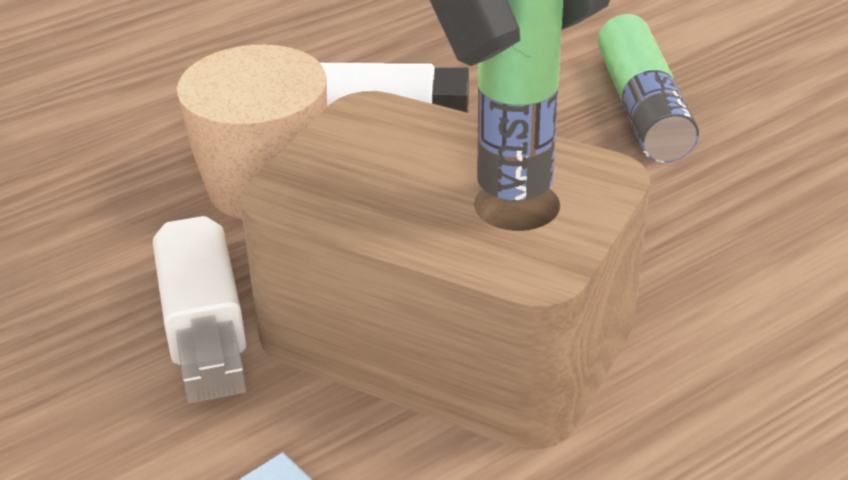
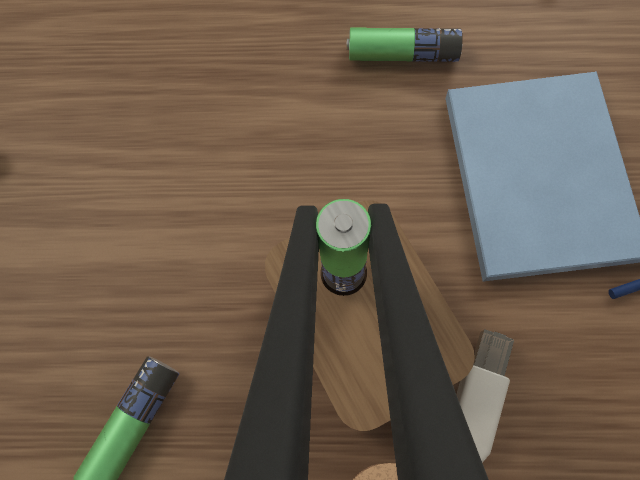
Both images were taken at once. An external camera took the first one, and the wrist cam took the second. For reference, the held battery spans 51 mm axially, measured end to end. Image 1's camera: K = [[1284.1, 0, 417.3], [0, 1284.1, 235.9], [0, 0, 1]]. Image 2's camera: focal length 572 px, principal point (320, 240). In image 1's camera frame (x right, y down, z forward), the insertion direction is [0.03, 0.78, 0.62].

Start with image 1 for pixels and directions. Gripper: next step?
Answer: It's lined up and straight, so slide it straight in.
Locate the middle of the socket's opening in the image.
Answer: (517, 204)
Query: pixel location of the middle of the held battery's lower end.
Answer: (514, 179)
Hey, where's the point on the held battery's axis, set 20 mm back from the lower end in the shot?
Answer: (517, 88)
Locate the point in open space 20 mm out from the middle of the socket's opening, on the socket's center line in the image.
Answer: (519, 116)
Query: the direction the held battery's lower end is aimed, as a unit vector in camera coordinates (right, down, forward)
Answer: [0.02, 0.78, 0.62]
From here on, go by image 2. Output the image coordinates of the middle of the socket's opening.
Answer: (343, 272)
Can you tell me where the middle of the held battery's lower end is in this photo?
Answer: (343, 271)
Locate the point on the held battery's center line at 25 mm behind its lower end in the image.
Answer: (343, 251)
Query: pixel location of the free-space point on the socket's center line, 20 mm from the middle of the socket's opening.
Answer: (343, 257)
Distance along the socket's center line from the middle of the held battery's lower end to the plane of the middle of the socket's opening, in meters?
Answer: 0.0055 m
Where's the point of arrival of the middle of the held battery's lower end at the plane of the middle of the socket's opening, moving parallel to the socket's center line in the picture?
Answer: (343, 275)
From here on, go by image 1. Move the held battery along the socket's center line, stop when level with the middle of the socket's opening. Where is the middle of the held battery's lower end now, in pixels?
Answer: (514, 202)
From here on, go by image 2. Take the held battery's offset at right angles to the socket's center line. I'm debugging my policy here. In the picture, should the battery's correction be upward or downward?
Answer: Upward
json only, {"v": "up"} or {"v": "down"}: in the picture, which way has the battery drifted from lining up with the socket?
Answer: {"v": "down"}
